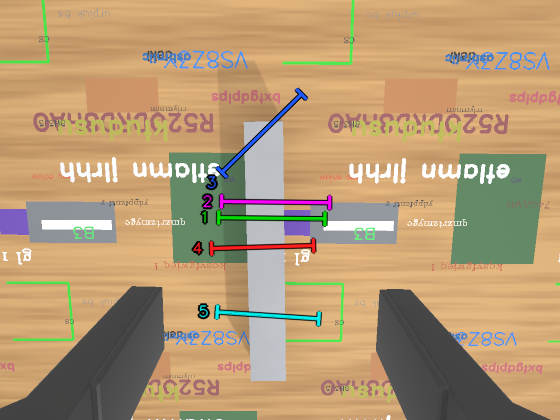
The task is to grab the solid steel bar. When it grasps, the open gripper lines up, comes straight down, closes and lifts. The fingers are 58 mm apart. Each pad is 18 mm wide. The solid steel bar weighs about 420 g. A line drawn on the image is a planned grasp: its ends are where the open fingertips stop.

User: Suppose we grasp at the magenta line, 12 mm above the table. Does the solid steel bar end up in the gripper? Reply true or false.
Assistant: true
